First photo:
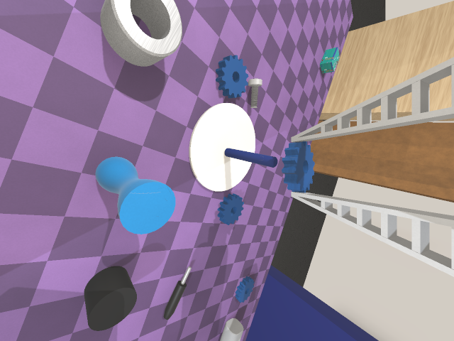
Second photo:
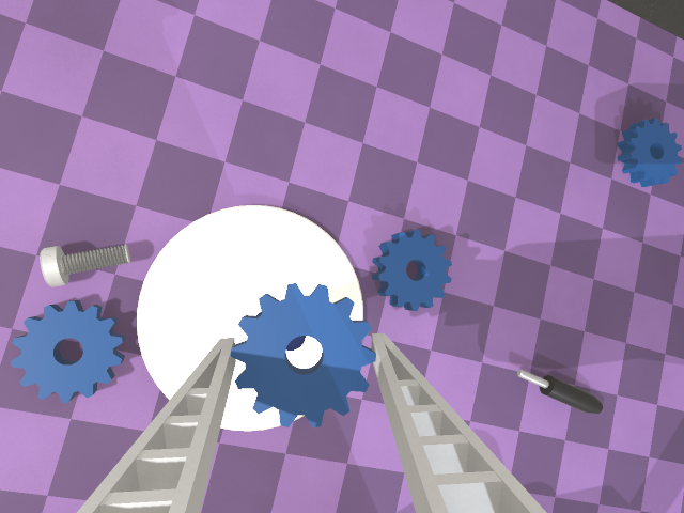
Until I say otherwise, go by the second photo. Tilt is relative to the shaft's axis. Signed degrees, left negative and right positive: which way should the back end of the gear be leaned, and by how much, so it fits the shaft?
+12°

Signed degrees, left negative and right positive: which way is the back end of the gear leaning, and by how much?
-12°

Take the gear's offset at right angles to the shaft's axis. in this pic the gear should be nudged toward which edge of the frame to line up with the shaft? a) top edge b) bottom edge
a
